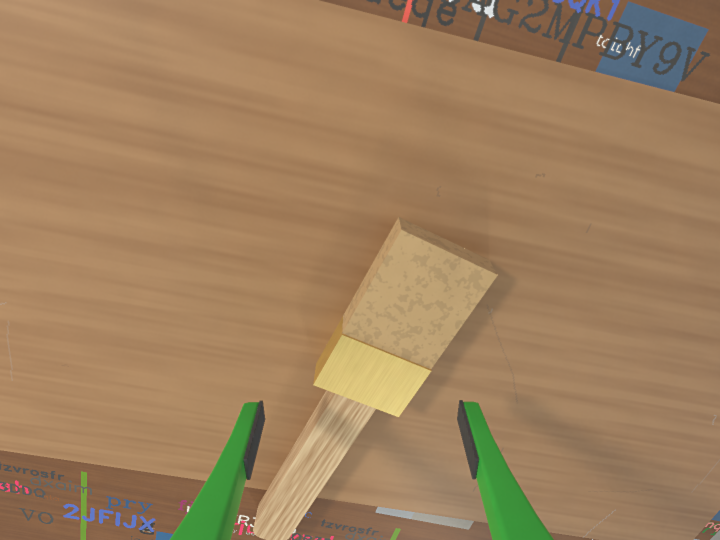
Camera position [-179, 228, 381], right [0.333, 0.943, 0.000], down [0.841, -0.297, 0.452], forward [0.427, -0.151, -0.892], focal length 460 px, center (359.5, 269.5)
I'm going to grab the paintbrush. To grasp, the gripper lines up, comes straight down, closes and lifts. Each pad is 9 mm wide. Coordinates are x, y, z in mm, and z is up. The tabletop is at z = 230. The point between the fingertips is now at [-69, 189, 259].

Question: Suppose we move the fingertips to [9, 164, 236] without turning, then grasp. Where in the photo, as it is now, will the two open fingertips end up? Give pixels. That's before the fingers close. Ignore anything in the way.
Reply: [293, 505] and [436, 504]

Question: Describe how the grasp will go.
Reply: A finger hits the paintbrush on the way in.
